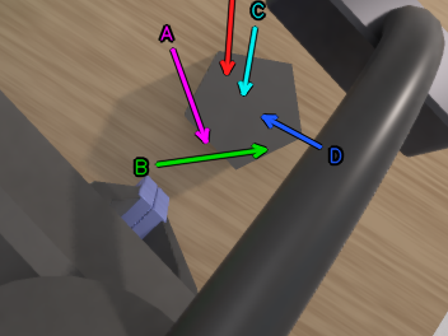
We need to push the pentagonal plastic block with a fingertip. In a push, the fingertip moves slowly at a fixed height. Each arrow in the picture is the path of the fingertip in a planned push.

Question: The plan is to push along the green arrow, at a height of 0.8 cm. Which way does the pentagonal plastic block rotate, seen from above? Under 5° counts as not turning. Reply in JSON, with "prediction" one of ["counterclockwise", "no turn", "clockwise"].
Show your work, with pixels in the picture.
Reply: The push goes from (157, 164) to (264, 149).
In the picture, it goes mostly right.
The center of mass is at (243, 105).
The push's line passes below the center of mass.
Pushing right, below the center of mass, turns it counterclockwise.
Answer: {"prediction": "counterclockwise"}
